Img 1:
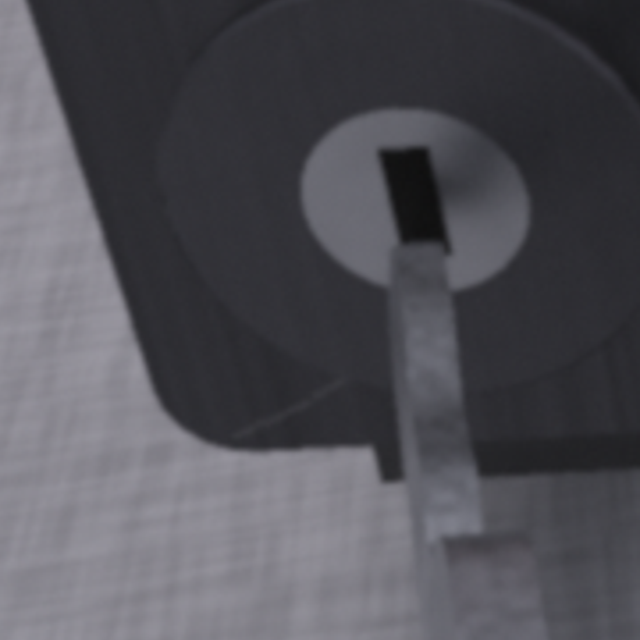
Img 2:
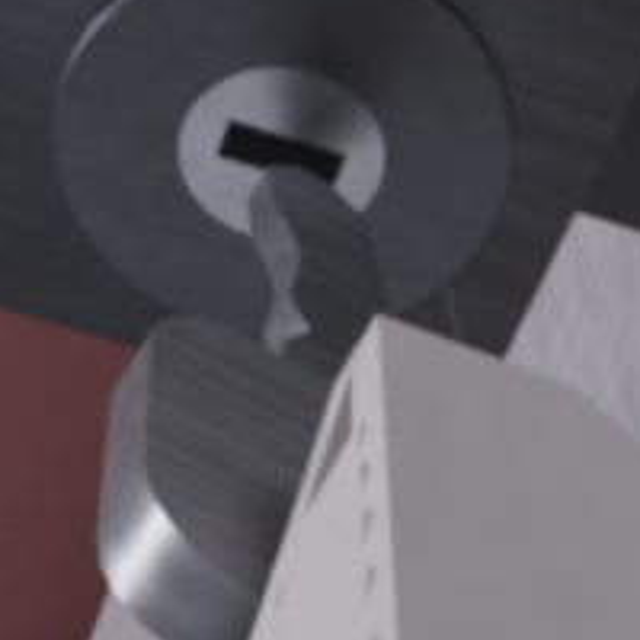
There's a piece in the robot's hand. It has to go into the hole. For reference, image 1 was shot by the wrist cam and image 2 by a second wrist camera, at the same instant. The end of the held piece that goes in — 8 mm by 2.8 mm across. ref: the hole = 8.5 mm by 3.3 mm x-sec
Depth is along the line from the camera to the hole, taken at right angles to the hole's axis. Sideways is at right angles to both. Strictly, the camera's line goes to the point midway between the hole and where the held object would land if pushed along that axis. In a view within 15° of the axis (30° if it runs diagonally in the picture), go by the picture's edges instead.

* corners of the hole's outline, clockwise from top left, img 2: (229, 117), (348, 155), (332, 192), (215, 155)
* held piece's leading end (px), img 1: (412, 263)
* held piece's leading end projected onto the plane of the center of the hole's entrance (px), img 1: (424, 225)
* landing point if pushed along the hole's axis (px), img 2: (307, 160)

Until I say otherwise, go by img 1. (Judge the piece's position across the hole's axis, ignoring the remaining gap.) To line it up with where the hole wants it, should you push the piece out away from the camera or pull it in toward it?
Pull in

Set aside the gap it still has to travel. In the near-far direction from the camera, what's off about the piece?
It's too far from the camera.
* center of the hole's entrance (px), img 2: (281, 155)
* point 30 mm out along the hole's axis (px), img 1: (299, 556)

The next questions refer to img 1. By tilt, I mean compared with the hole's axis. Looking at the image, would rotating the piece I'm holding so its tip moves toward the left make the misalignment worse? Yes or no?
Yes
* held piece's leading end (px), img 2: (303, 193)
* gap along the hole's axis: 3.9 mm

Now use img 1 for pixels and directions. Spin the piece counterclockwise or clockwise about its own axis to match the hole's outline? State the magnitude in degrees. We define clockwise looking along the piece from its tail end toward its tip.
counterclockwise, 12.9°

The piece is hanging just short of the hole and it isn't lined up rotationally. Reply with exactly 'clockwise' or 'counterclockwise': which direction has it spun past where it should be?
clockwise
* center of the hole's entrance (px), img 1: (415, 202)
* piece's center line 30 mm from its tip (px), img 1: (460, 625)
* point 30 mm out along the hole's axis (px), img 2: (243, 464)
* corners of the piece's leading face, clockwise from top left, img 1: (389, 248), (436, 246), (434, 278), (388, 280)
